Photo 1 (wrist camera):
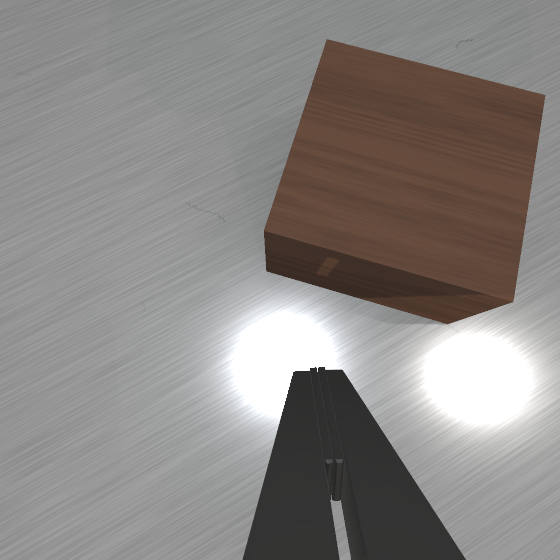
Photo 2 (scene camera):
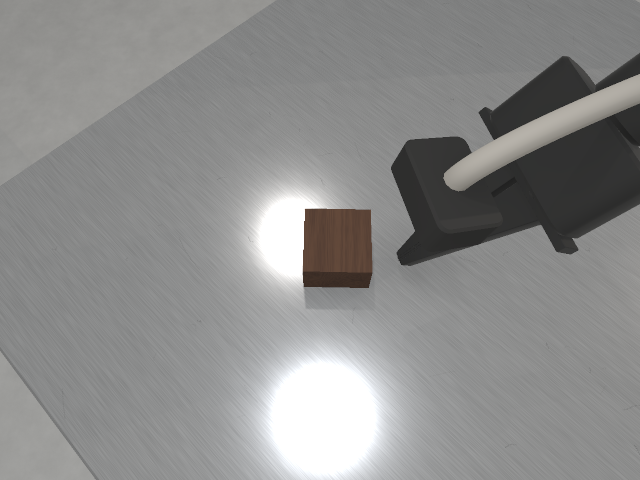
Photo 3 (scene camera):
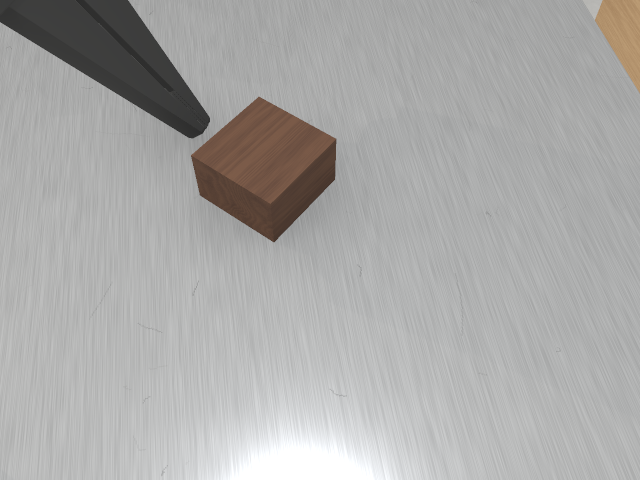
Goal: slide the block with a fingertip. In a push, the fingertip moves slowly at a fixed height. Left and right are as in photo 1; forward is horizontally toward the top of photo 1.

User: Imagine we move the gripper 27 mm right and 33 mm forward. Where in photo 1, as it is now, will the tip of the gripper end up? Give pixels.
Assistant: [419, 248]

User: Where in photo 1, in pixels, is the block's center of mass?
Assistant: [391, 192]

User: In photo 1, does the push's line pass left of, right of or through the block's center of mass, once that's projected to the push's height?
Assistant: Right of it

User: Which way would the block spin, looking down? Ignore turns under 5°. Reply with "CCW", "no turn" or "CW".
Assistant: CCW

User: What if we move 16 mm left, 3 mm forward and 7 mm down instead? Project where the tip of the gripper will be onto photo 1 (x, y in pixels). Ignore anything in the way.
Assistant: [247, 372]
